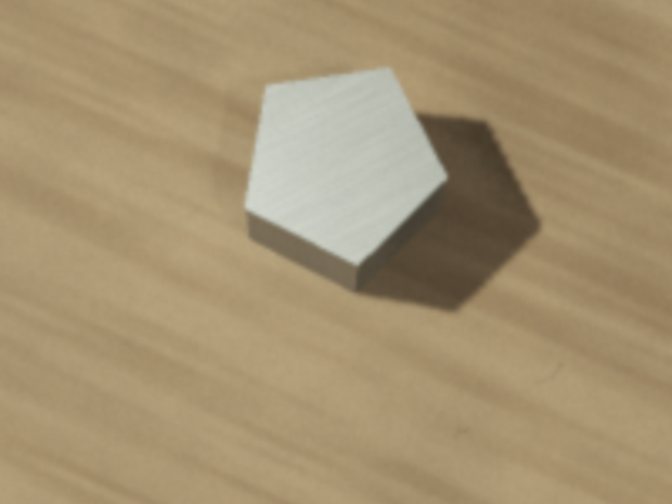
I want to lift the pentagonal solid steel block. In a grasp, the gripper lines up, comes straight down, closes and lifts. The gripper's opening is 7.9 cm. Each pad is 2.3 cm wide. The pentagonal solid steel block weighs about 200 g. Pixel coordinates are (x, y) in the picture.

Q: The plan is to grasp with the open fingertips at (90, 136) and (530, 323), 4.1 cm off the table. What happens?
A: The fingers miss it, and close on air.
